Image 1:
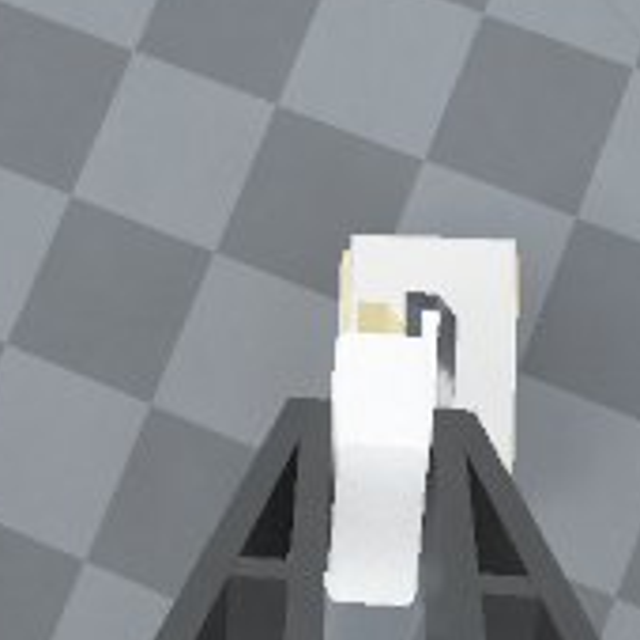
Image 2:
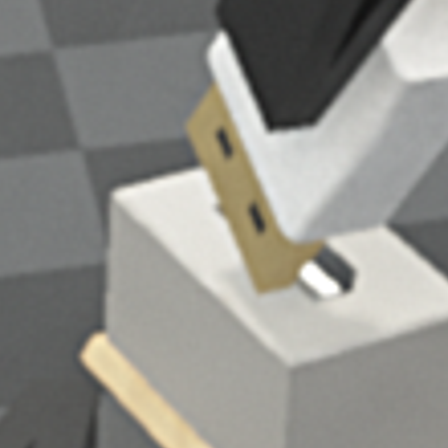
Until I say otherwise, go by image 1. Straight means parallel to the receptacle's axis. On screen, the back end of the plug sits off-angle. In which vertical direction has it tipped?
Down
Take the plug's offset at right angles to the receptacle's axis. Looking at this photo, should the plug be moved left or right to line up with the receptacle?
It should be moved right.
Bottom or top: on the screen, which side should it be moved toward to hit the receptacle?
top
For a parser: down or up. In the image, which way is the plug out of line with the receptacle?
down
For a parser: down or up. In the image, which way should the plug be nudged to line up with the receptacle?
up
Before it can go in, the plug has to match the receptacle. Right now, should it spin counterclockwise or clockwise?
counterclockwise
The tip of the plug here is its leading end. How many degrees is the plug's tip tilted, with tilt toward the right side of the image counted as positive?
-2°
